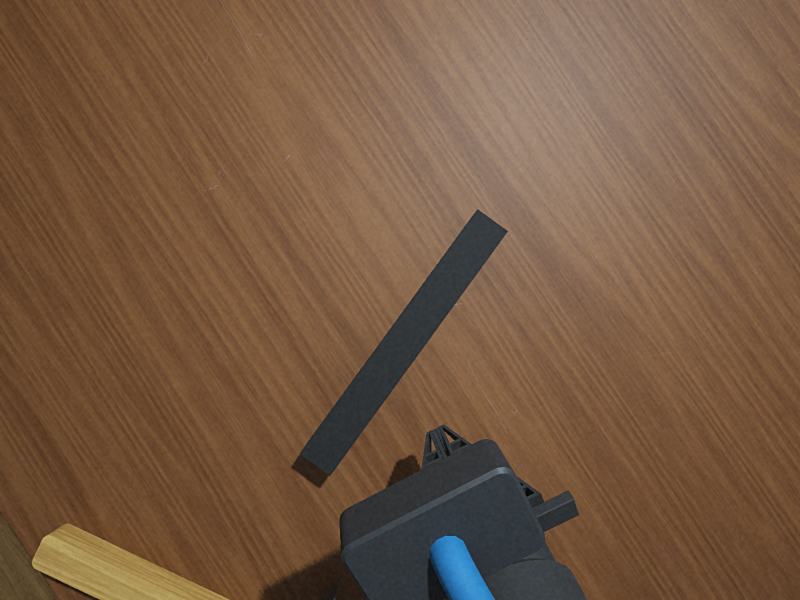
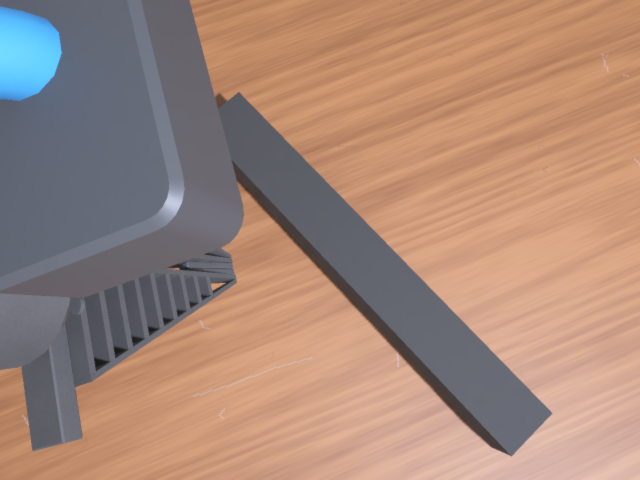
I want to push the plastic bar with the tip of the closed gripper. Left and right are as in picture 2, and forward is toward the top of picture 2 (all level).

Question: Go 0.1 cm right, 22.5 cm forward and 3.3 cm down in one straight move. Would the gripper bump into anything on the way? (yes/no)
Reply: no
